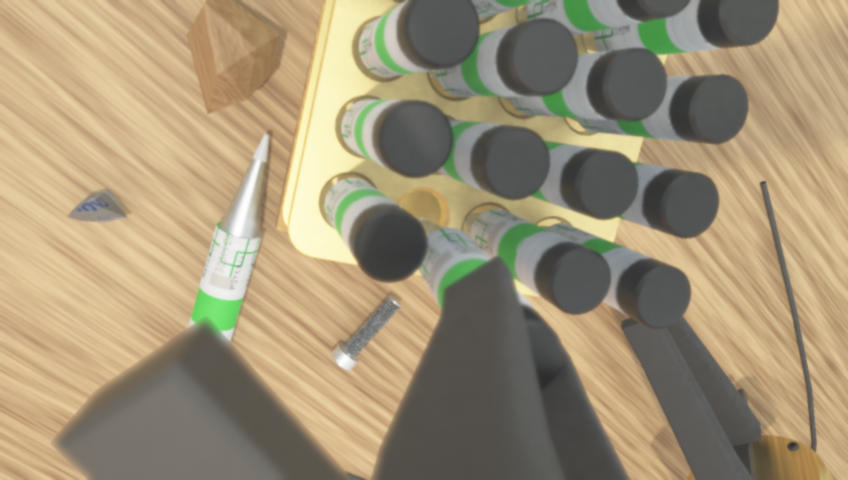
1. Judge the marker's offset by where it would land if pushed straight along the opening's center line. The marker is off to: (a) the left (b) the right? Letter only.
a

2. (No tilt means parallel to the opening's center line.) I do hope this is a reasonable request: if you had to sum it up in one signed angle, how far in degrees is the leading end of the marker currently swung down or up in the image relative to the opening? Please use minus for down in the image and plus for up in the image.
+6°

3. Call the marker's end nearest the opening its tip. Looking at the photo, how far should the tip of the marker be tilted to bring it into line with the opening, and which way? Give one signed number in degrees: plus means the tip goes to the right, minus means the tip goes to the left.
-3°

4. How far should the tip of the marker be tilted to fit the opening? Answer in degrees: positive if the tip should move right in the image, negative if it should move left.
-3°

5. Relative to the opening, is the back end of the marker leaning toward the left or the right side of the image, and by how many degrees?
Toward the left side, 3 degrees

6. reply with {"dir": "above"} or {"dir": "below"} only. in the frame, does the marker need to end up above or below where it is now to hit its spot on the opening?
{"dir": "above"}

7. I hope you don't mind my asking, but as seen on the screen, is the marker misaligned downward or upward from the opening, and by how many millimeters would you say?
Downward, 0.7 mm
